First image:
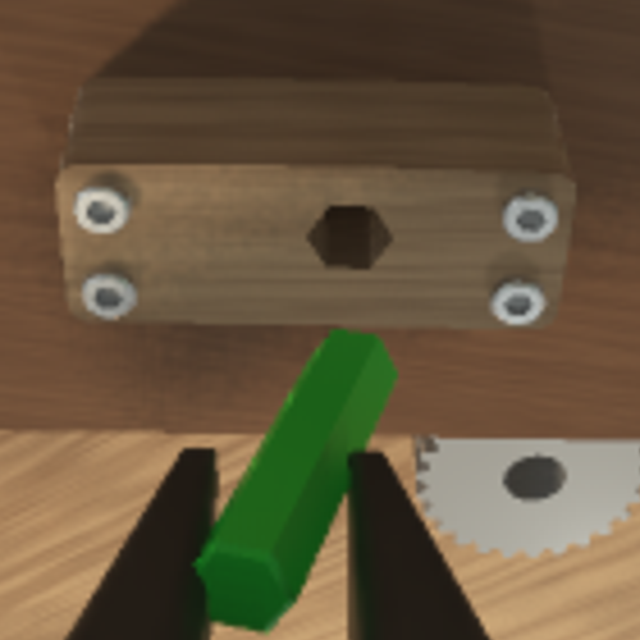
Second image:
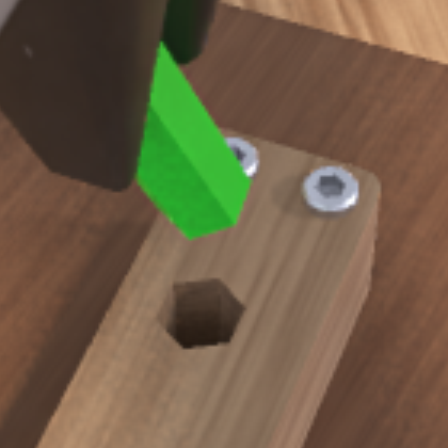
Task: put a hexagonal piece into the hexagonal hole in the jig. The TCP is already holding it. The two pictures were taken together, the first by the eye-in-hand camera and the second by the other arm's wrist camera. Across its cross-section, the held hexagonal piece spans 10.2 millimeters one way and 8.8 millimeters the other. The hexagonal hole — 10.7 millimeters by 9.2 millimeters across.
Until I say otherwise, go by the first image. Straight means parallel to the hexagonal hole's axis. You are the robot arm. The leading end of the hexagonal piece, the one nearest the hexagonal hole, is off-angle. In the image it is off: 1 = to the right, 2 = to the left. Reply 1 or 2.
1
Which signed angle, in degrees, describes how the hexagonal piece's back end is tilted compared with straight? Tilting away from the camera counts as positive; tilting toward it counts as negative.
-14°
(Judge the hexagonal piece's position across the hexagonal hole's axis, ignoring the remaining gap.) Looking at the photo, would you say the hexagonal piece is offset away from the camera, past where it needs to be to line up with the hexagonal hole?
Yes
